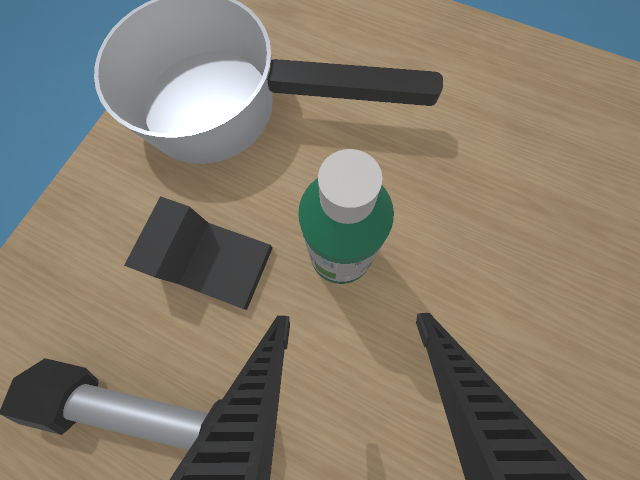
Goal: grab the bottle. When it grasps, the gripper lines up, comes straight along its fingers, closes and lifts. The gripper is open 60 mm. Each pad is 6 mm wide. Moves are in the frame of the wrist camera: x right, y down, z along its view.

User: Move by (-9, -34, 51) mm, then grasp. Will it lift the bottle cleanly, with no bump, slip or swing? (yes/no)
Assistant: no

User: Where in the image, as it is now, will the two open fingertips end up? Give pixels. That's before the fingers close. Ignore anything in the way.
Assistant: (283, 247) and (378, 244)

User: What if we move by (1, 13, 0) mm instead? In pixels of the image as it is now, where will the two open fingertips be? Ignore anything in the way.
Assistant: (291, 348) and (417, 346)

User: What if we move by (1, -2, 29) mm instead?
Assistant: (296, 303) and (403, 301)

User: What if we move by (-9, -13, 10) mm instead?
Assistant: (273, 290) and (392, 288)

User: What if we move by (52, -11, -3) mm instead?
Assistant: (400, 297) and (531, 294)

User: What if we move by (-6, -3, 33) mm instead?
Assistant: (284, 300) and (388, 298)

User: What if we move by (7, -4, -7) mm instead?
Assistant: (303, 314) and (435, 312)

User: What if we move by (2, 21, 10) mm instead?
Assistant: (295, 357) and (414, 355)

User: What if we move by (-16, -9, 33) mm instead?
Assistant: (267, 290) and (372, 288)
